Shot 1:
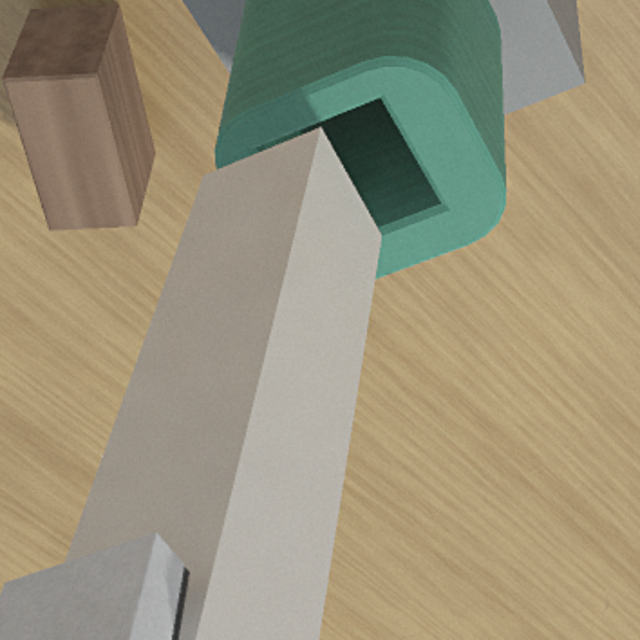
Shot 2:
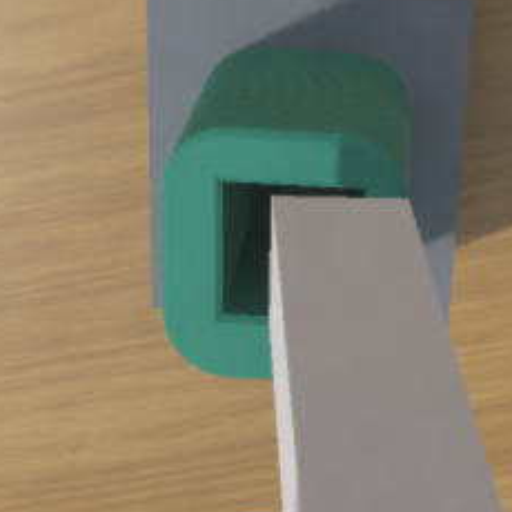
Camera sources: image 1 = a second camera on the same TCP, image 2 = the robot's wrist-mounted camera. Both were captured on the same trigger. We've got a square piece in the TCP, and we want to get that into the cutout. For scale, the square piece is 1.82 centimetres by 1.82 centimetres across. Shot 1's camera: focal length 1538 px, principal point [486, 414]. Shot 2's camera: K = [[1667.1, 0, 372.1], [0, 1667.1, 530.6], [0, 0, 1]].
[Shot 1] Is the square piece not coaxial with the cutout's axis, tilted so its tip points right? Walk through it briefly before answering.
Tip at [293, 205]
50 mm back along its center line: [237, 427]
If it were straight, that would be at [258, 463]
The difference has a component of 24.4 px left
At about 8.93 px/mm, that's 24.4 / 8.93 = 2.7 mm
Its rear end leans asin(2.7 / 50) = 3° that way, so its tip points right
=> Yes
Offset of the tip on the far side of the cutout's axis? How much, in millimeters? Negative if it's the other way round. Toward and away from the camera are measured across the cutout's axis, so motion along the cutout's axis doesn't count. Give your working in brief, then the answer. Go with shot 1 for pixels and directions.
Shot 1: tip at [293, 205], cutout at [350, 179]
Shot 2: tip at [338, 262], cutout at [291, 255]
Let g be the gap along the axis, d the offset away from shot 1's camera, and s the offset to the right in shot 1
s ≈ -7.5 mm
In shot 1 it looks 4.4 mm out along the axis: 0.57 g + 0.82 d + 0.02 s = 4.4
In shot 2 it looks 6.3 mm across the axis (right is positive): -0.92 d - 0.4 s = 6.3
Solving: g = 13.1 mm, d = -3.6 mm
=> -3.6
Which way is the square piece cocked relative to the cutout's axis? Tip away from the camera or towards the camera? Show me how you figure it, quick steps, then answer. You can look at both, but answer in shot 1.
Tip at [293, 205]
50 mm back along its center line: [237, 427]
If it were straight, that would be at [258, 463]
The difference has a component of 31.8 px towards the camera
At about 6.23 px/mm, that's 31.8 / 6.23 = 5.1 mm
Its rear end leans asin(5.1 / 50) = 6° that way, so its tip points away from the camera
=> Away
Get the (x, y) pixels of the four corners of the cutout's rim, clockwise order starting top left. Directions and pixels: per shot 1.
[255, 151], [380, 101], [441, 207], [322, 252]
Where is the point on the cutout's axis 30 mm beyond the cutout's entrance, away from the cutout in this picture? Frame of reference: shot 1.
[338, 310]
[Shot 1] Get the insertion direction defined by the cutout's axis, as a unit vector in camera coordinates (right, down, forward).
[-0.01, -0.69, 0.73]
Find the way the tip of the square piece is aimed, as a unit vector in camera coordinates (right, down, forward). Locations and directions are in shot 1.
[0.03, -0.60, 0.80]
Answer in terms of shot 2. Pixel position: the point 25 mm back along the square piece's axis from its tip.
[351, 336]
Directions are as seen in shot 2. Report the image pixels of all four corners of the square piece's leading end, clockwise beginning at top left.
[272, 196], [408, 198], [400, 325], [269, 323]
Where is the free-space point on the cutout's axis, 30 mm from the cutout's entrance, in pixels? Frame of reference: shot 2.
[273, 336]
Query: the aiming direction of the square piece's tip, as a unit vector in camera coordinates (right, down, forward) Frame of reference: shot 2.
[-0.08, -0.50, 0.86]
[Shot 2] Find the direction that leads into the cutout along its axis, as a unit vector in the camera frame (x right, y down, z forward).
[0.03, -0.49, 0.87]
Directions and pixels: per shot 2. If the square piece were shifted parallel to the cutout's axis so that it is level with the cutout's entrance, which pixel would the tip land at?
[342, 229]
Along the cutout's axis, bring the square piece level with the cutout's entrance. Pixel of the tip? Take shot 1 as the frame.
[300, 152]
